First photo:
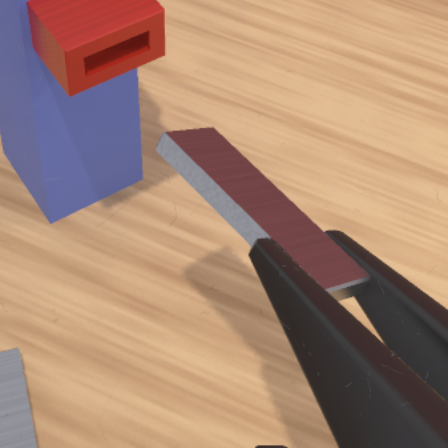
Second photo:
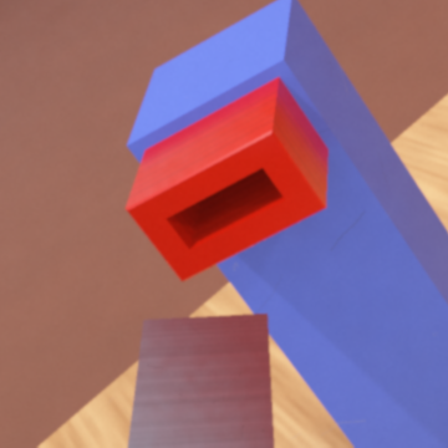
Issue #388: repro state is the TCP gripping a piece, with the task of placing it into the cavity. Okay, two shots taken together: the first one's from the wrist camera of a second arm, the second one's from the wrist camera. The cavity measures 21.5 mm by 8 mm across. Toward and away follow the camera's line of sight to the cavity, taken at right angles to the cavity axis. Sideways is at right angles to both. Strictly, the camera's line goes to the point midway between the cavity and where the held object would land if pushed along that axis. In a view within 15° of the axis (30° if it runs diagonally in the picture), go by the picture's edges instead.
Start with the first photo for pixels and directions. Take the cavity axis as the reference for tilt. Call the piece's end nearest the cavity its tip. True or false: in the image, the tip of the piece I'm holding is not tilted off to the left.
False

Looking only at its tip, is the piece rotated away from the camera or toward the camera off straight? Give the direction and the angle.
Toward the camera, 2°

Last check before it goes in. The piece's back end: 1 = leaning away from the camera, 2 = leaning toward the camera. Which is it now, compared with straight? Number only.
1

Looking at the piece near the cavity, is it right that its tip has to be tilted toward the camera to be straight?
No

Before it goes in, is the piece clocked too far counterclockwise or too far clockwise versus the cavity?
clockwise

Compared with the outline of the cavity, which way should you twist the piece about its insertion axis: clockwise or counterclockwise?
Twist it counterclockwise.

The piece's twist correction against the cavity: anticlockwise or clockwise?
The twist correction is anticlockwise.

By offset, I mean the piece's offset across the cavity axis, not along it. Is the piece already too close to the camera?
No
